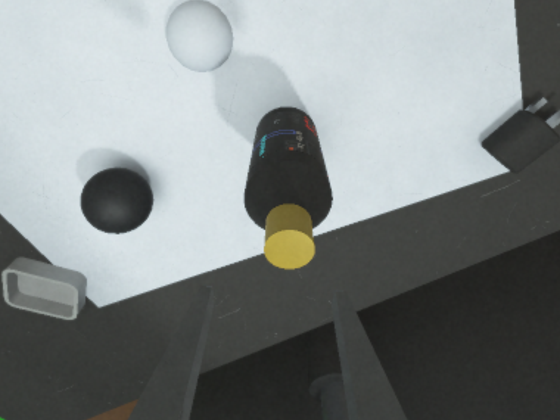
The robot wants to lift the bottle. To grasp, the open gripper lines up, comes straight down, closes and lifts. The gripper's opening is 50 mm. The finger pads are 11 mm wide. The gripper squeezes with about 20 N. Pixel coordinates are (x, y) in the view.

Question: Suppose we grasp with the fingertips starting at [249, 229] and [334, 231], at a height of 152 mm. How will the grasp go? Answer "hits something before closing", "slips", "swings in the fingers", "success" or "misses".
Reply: success
